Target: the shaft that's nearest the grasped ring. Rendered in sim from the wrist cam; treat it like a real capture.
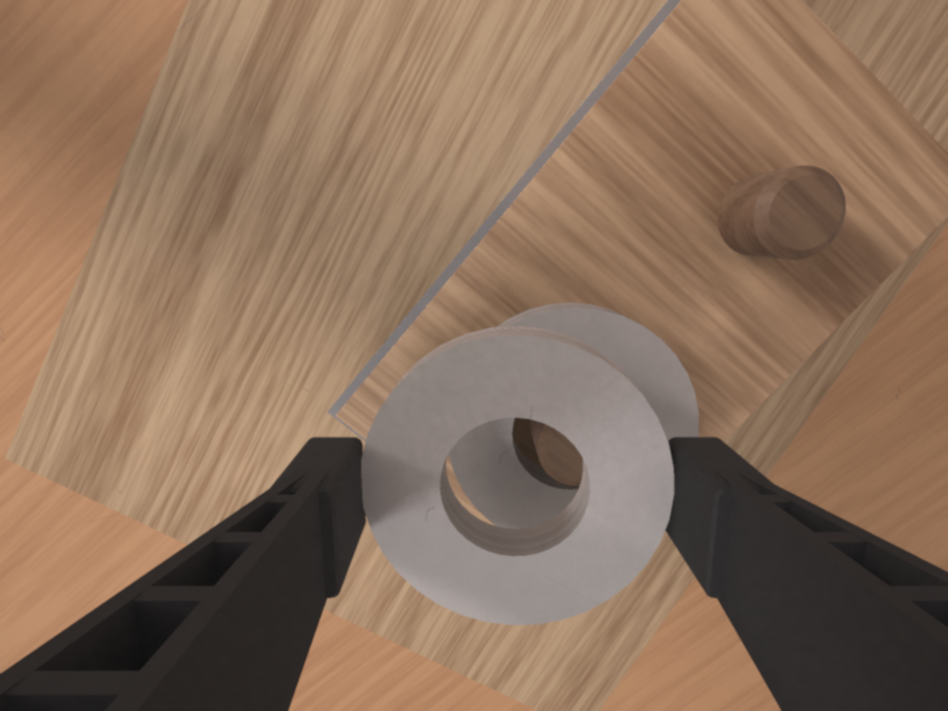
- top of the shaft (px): (581, 450)
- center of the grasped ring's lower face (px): (514, 466)
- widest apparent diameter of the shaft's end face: 66 px
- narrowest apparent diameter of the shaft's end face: 61 px
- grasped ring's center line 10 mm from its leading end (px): (514, 488)
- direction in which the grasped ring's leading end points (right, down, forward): [0.07, -0.22, 0.97]
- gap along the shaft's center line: 0.51 cm
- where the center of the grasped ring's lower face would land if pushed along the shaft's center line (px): (512, 456)
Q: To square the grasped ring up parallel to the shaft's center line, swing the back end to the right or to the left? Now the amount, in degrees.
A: right, 3.8 degrees
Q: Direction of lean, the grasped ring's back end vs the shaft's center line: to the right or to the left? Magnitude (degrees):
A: left, 3.8 degrees
